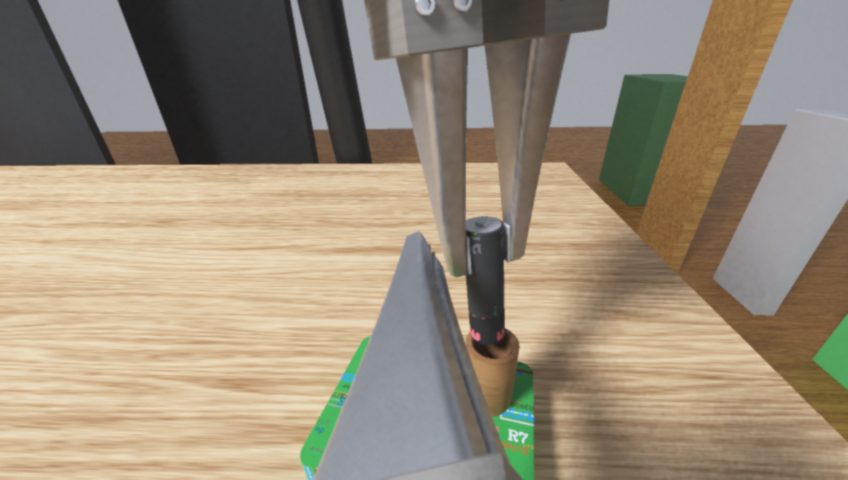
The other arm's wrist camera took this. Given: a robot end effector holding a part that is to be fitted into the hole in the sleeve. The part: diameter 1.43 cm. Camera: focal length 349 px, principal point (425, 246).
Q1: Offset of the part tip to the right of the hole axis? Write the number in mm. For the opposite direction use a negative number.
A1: -2.5
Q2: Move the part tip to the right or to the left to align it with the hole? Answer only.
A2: right
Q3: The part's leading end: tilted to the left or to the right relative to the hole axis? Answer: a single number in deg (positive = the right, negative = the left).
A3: 6
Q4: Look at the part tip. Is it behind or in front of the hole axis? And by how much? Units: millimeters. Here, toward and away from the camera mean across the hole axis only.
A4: behind, 4.3 mm
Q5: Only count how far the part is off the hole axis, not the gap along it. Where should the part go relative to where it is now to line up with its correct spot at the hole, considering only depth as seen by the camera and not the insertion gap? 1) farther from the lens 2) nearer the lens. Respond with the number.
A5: 2
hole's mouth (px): (492, 342)
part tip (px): (487, 332)
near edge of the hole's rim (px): (491, 357)
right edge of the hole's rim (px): (512, 345)
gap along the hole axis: 0.8 mm
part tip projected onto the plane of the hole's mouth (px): (487, 334)
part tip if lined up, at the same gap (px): (492, 341)
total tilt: 6 degrees
